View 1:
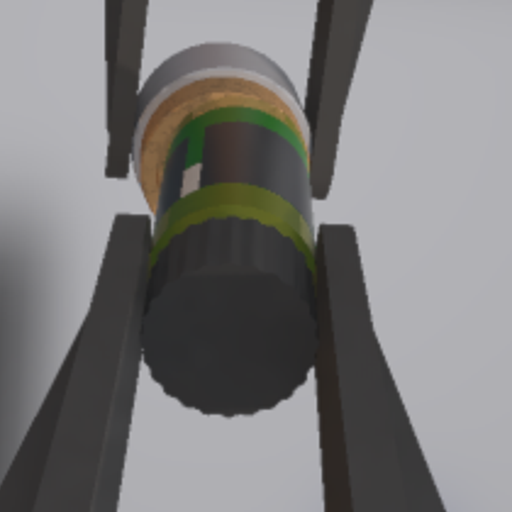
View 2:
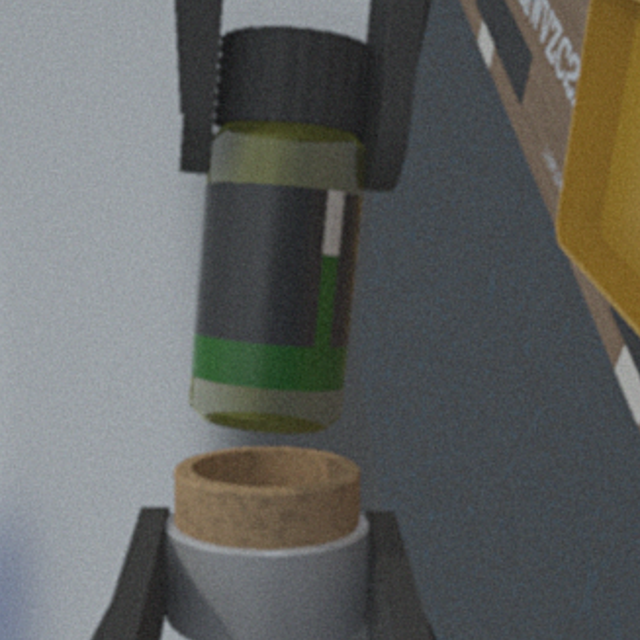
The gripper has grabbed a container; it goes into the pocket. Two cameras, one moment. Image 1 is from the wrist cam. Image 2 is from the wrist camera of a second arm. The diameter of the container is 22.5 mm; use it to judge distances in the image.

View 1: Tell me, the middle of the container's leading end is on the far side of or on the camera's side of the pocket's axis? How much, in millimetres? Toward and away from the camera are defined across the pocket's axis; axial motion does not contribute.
6 mm to the camera's side
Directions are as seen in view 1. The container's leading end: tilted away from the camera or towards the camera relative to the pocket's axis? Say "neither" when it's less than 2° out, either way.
neither
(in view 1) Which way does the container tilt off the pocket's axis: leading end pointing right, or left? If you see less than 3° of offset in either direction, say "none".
right
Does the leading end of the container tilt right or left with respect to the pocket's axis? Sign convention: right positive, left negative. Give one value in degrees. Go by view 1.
5
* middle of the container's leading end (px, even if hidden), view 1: (237, 156)
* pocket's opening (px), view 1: (225, 173)
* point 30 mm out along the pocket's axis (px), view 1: (237, 254)
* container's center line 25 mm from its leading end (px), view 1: (233, 228)
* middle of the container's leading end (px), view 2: (263, 422)
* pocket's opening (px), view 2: (267, 466)
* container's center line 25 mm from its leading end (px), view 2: (278, 251)
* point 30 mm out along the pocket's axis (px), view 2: (267, 272)
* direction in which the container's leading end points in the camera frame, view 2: [-0.09, 0.99, 0.12]
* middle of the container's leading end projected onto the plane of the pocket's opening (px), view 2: (263, 477)
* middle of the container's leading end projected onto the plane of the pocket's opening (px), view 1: (233, 137)
